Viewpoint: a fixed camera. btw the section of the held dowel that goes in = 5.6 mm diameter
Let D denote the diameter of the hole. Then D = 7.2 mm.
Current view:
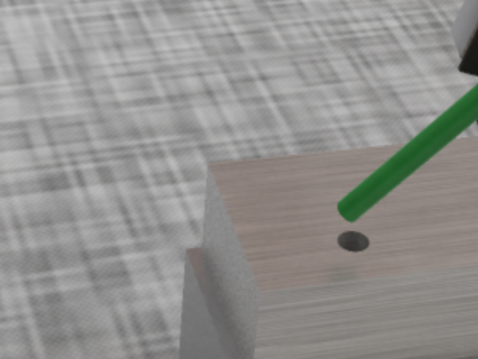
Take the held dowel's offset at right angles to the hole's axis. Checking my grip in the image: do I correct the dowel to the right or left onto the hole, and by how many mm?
Right, 2 mm
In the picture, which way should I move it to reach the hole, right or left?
right
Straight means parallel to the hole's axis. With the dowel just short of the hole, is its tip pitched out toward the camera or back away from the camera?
Back away from the camera
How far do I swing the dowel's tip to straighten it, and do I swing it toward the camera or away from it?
7.6°, toward the camera
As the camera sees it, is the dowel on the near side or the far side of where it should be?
the near side
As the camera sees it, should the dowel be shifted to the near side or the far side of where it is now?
the far side
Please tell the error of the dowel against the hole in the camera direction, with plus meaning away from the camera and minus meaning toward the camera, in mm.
-2 mm
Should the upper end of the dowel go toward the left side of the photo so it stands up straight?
Yes
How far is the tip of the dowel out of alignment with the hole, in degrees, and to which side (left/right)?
32.9 degrees, left
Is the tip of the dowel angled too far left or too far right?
Too far left
